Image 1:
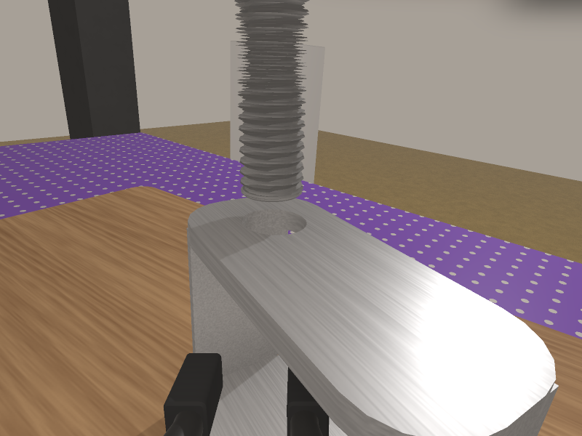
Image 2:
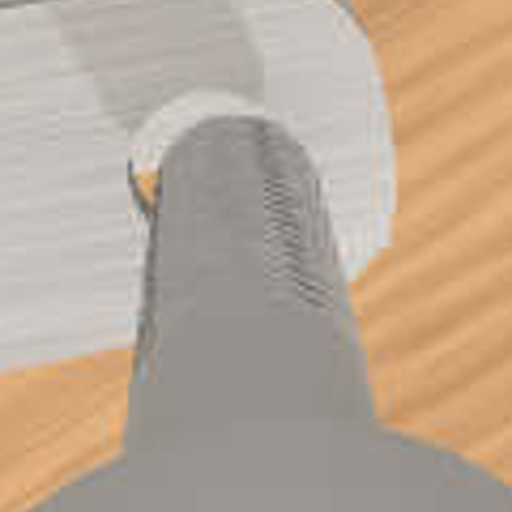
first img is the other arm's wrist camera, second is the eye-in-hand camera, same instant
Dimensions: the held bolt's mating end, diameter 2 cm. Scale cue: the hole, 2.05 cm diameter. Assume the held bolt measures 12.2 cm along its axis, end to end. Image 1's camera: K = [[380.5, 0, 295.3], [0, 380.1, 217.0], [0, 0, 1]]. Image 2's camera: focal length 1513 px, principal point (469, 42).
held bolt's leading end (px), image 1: (271, 192)
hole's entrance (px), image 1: (274, 221)
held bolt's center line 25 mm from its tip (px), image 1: (272, 109)
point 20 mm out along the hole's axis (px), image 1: (277, 159)
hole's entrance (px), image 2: (210, 169)
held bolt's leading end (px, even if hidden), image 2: (237, 190)
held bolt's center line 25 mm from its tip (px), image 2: (241, 256)
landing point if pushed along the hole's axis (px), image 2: (236, 169)
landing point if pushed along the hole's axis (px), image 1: (270, 217)

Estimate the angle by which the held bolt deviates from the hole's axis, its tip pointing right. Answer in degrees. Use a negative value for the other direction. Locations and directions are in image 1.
2

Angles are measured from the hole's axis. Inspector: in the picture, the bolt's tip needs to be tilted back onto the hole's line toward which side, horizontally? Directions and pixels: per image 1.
Left

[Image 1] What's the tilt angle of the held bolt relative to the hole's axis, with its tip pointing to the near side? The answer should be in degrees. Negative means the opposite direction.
0

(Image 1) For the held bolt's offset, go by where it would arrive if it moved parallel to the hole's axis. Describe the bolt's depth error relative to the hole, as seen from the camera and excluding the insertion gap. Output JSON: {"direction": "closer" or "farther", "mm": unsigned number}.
{"direction": "farther", "mm": 3.0}

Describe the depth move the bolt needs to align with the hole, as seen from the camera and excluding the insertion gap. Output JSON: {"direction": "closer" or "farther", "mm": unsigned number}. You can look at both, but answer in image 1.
{"direction": "closer", "mm": 3.0}

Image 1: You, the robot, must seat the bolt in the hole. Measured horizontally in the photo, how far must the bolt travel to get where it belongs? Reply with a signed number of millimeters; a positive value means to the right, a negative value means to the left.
+1.1 mm

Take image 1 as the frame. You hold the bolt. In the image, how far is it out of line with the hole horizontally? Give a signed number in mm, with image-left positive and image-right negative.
+1.1 mm

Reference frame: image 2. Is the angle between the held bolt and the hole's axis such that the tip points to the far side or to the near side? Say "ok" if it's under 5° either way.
ok
